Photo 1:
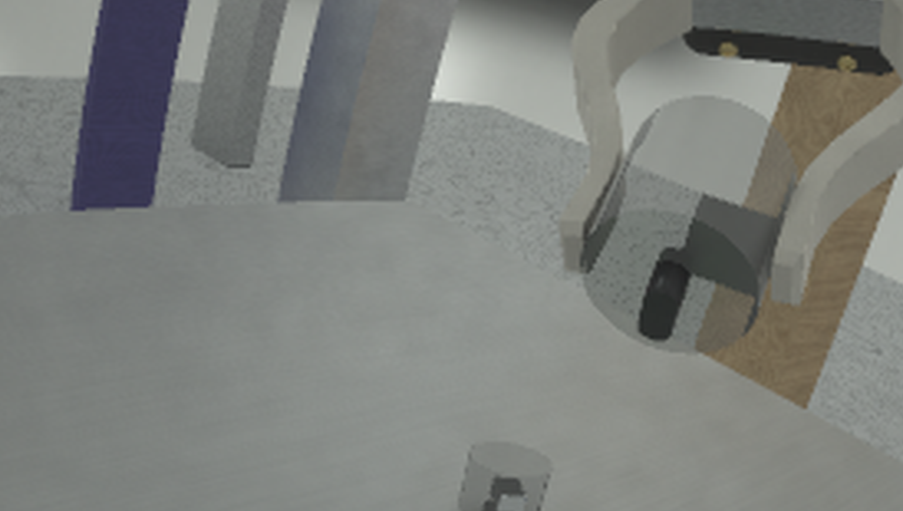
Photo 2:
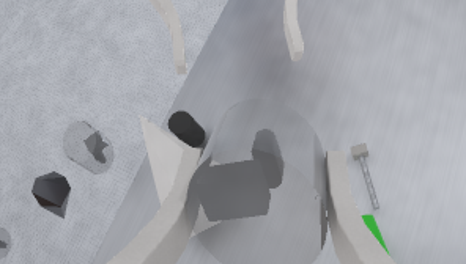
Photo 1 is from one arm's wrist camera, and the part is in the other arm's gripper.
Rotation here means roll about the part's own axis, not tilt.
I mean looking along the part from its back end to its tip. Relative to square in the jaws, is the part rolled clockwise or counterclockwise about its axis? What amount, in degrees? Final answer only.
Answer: Counterclockwise, 14 degrees
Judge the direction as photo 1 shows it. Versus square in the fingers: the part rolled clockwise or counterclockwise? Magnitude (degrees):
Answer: Clockwise, 14 degrees
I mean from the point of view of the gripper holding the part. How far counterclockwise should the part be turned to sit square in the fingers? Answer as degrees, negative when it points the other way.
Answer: -14
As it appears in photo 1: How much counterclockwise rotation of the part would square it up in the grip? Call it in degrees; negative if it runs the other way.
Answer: 14
